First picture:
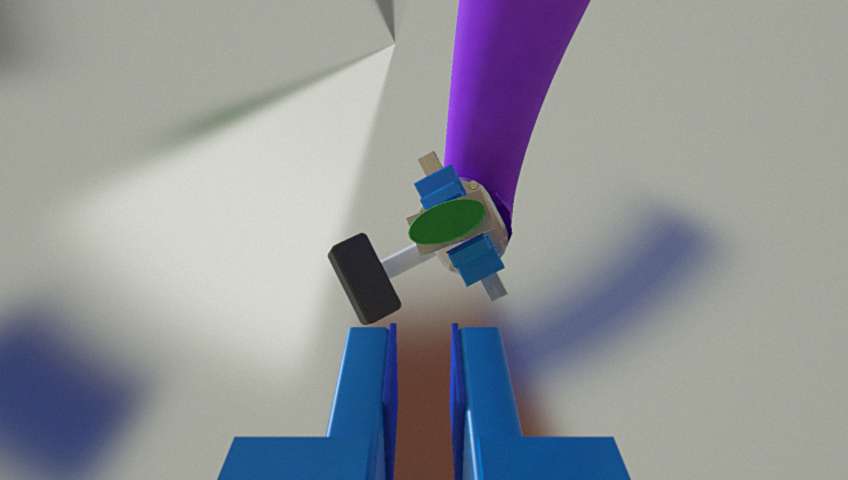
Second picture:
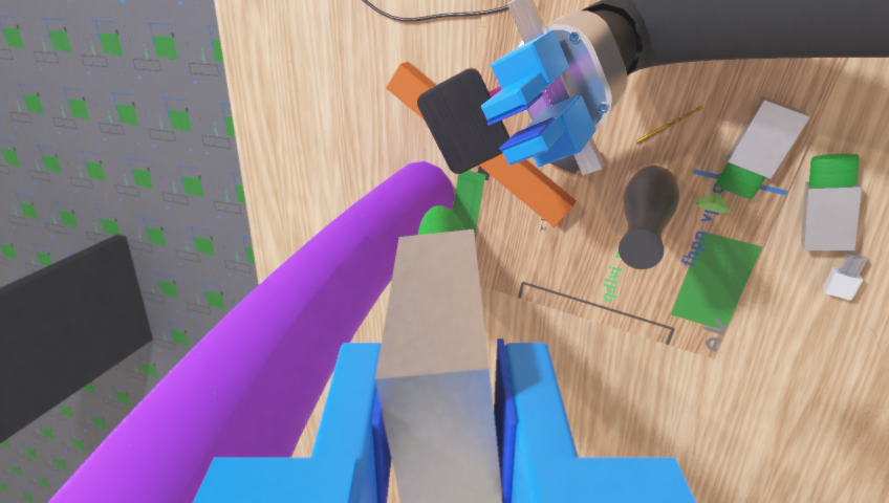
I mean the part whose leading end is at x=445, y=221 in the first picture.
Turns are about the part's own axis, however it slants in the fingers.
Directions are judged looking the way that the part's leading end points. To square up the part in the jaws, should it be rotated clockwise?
Yes
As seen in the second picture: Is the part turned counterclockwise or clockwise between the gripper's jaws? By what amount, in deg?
Counterclockwise, 7 degrees
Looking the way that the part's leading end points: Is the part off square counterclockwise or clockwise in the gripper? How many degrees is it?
Counterclockwise, 7 degrees
